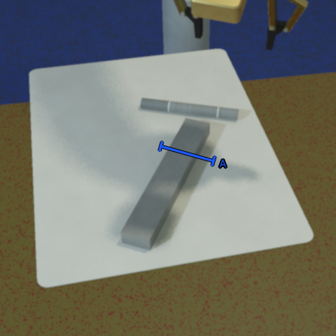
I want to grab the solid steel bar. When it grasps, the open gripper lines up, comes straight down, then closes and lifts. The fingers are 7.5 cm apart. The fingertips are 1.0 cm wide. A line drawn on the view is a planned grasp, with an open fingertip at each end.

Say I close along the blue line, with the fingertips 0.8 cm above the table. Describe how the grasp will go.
It swings in the fingers, since they grip too far from its center of mass.
